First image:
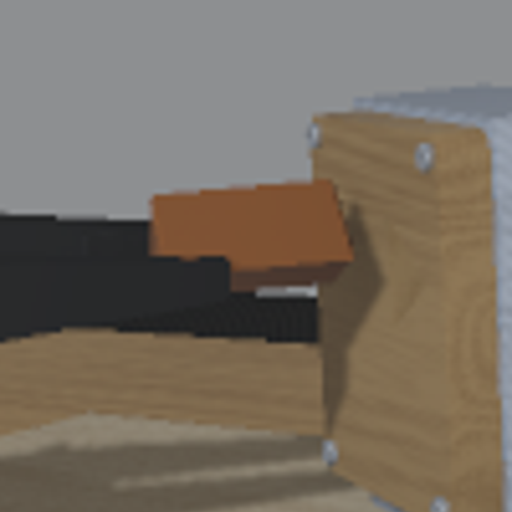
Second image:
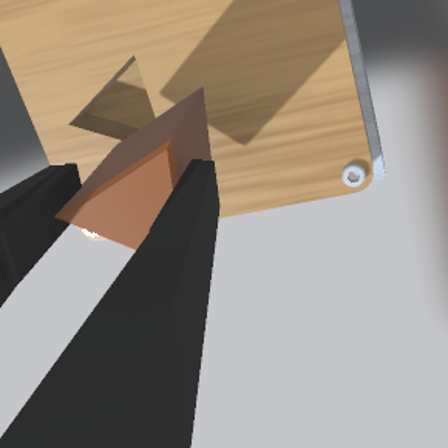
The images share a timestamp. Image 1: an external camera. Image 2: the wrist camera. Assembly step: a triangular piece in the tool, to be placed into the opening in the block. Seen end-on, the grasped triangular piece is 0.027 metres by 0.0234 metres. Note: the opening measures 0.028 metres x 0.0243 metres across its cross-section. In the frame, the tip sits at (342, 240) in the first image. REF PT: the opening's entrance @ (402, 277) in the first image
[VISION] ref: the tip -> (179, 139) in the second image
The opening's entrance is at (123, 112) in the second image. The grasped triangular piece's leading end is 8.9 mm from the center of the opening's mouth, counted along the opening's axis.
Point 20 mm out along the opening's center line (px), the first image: (321, 286)
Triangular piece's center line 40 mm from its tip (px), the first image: (178, 255)
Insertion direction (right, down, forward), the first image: [0.99, -0.11, 0.12]
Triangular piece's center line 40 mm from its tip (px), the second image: (144, 201)
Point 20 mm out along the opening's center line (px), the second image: (93, 135)
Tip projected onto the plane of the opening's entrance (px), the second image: (187, 128)
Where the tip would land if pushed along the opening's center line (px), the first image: (377, 236)
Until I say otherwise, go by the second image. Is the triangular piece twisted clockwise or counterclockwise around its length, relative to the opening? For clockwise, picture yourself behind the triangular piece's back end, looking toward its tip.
Clockwise
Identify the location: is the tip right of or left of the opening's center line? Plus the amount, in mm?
Right, 17 mm
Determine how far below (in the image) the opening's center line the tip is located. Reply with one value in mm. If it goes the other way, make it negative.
+4
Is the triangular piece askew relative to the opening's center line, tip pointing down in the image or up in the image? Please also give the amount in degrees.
Down, 1°
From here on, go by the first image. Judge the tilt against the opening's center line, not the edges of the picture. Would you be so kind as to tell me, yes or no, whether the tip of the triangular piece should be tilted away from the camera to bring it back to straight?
Yes
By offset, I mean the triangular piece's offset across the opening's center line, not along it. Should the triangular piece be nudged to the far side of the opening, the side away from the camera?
No
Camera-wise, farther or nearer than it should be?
Farther
